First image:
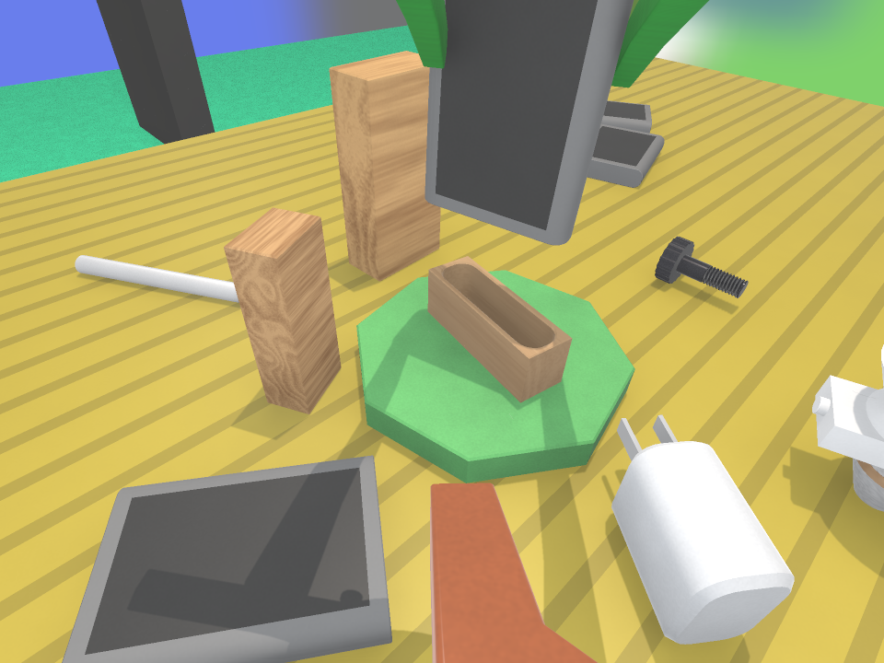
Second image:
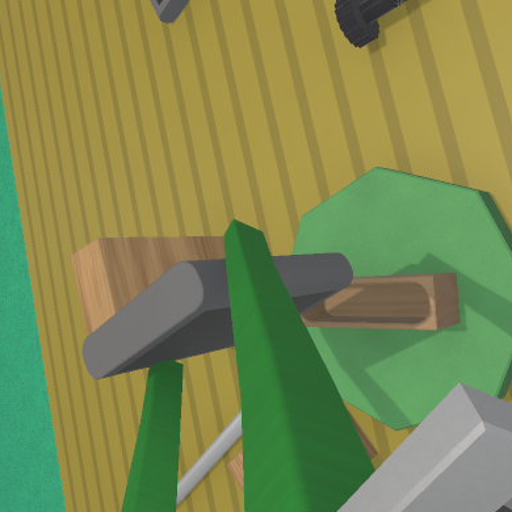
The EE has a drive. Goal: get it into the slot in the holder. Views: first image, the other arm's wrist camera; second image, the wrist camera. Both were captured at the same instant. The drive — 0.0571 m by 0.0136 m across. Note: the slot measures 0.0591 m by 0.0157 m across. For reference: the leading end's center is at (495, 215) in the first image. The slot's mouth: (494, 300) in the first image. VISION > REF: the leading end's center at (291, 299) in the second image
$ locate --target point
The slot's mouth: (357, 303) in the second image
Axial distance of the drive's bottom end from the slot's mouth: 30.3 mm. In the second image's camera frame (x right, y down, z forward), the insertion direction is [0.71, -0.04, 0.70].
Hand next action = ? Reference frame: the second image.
Tilt the drive's back end 3° to the far side, pivoting on its leading end. Roll it 26° clockwise, as seen from its back end. Move the drive 5.8 mm toward the bottom of the picture and 9.7 mm to the near side. Then guide it straight in.
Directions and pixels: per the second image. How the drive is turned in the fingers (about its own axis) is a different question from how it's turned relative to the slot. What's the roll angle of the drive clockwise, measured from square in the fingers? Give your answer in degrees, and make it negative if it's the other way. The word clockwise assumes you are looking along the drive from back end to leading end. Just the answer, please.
22
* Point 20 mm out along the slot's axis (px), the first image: (500, 256)
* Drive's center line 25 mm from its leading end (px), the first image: (504, 149)
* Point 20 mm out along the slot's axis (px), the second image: (330, 308)
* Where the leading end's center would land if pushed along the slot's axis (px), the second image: (334, 293)
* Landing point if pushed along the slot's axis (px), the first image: (487, 283)
